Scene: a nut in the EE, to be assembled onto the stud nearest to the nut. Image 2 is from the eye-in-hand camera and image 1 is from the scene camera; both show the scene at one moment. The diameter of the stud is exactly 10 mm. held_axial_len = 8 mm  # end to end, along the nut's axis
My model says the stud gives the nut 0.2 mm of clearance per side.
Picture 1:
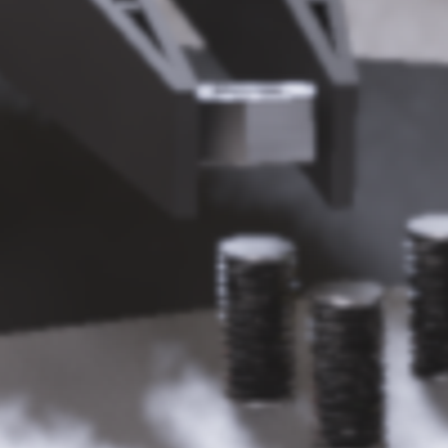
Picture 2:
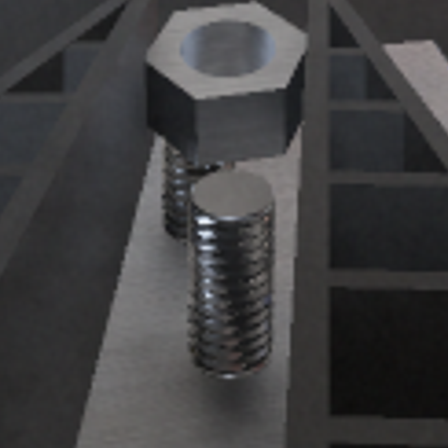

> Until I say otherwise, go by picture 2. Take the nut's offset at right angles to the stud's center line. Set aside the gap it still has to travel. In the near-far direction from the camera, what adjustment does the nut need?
Move it farther from the camera.

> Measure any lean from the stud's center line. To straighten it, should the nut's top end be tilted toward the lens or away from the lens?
Away from the lens, 7 degrees.

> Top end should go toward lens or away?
away
